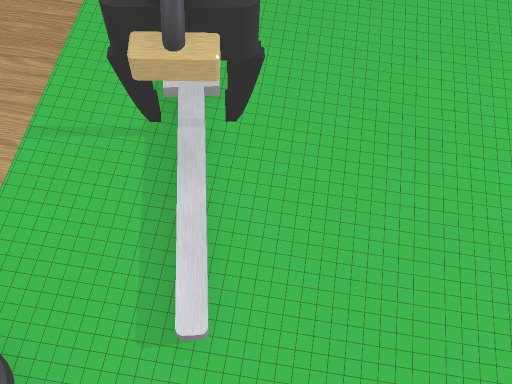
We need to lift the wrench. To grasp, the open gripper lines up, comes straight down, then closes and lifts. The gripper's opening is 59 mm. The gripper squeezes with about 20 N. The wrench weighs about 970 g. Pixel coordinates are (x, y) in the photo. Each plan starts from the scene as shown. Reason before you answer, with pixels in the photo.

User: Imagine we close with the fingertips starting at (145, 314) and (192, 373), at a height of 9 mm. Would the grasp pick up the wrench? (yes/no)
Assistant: Way in: clear.
Between the pads: nothing. They close 5 mm to the side of it.
Answer: no

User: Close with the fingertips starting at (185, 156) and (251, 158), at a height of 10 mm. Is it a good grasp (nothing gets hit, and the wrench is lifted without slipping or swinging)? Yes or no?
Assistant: Way in: a finger hits the wrench at (185, 149).
Answer: No

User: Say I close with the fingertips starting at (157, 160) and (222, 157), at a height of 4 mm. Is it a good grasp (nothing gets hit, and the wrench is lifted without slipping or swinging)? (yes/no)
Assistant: Way in: clear.
The fingers overlap it by 10 mm from their tips.
Width at the pads: 24 mm
Once gripped, the pads press on it head-on.
Weight: about 970 g
Center of mass: (191, 158), 2 mm horizontally from the middle of where it's gripped
The pads can hold that.
Answer: yes

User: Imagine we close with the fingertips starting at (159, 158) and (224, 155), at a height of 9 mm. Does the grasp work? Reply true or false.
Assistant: Way in: clear.
The fingers overlap it by 5 mm from their tips.
Width at the pads: 24 mm
Once gripped, the pads press on it head-on.
Weight: about 970 g
Center of mass: (191, 158), 1 mm horizontally from the middle of where it's gripped
The pads can hold that.
Answer: true

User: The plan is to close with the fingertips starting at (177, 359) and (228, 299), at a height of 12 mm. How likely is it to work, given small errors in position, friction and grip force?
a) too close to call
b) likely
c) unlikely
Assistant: Way in: clear.
The fingers overlap it by 2 mm from their tips.
They meet a corner or a slope.
That's too steep for friction to hold.
Answer: c

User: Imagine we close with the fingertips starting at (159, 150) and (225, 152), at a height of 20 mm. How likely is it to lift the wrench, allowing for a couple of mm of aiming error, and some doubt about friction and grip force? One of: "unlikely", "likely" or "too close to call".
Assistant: Way in: clear.
Between the pads: nothing. They close 6 mm short of it.
Answer: unlikely
